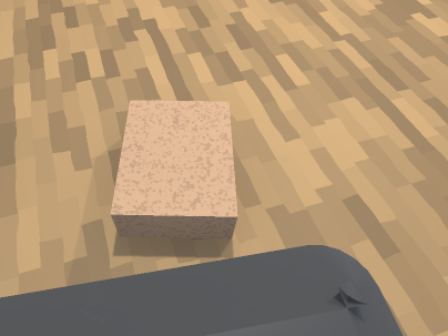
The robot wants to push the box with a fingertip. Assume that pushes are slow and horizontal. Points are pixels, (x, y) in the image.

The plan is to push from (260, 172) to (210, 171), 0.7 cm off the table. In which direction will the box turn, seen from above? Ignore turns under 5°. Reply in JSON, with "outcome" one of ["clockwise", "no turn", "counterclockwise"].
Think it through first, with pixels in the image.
In the image, it goes mostly left.
The center of mass is at (177, 164). Projected to the push's height, it's at (177, 170).
The push's line passes through the center of mass.
Pushing left, through the center of mass, slides it with almost no turn.
Answer: {"outcome": "no turn"}
